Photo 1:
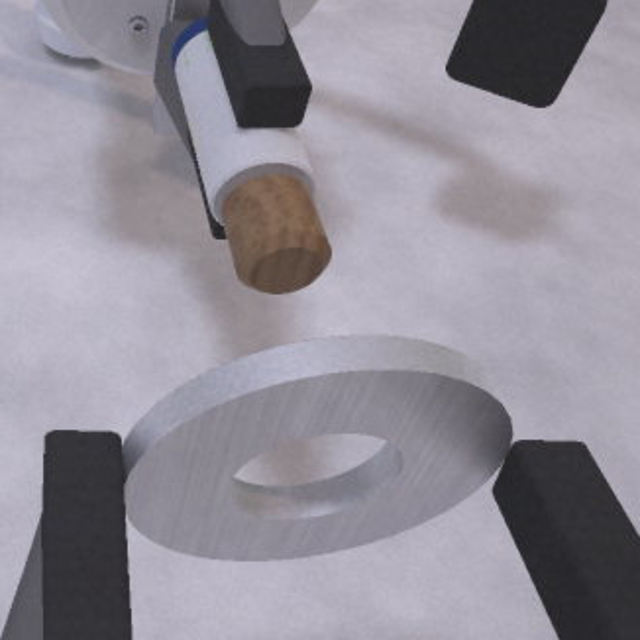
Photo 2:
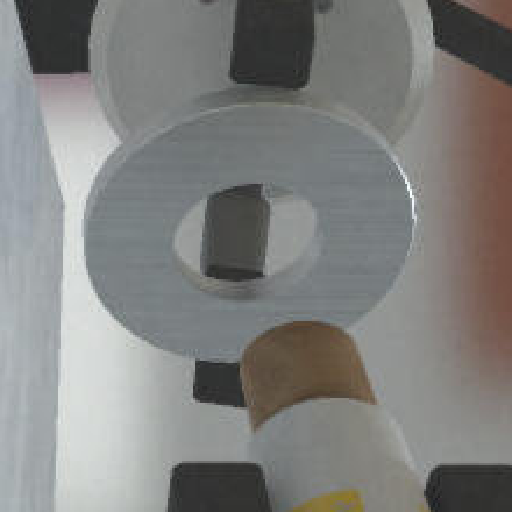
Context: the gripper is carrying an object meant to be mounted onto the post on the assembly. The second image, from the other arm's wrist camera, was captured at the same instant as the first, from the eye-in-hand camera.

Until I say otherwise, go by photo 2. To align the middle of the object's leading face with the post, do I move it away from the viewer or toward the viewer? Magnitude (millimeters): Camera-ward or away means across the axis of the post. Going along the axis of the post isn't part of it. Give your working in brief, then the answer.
Photo 2: leading end at [247, 244], post at [296, 355]
Photo 1: leading end at [304, 445], post at [286, 271]
Let g be the gap along the axis, d the offset away from photo 2's camera, and s the offset to the right in photo 2
s ≈ -2.6 mm
In photo 2 it looks 19.2 mm out along the axis: 0.71 g - 0.7 d - 0.01 s = 19.2
In photo 1 it looks -5.0 mm across the axis (right is positive): -0.75 d + 0.66 s = -5.0
Solving: g = 31.3 mm, d = 4.4 mm
Answer: 4.4 mm toward
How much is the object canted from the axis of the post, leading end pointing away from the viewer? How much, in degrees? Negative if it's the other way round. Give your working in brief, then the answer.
Leading end at [247, 244]
10 mm back along its center line: [238, 208]
If it were straight, that would be at [238, 209]
The difference has a component of 0.2 px toward the viewer
At about 4.58 px/mm, that's 0.2 / 4.58 = 0.0 mm
Its tail end leans asin(0.0 / 10) = 0° that way
Answer: 0
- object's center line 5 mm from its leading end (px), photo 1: [314, 477]
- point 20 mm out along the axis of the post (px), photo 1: [318, 372]
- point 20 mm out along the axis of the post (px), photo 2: [270, 264]
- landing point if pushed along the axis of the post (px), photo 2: [283, 380]
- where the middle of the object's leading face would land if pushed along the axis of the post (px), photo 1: [256, 276]
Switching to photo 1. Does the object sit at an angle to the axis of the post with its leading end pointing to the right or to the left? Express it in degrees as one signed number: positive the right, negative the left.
0
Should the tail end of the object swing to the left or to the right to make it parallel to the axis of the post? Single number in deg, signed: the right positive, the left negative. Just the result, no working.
0
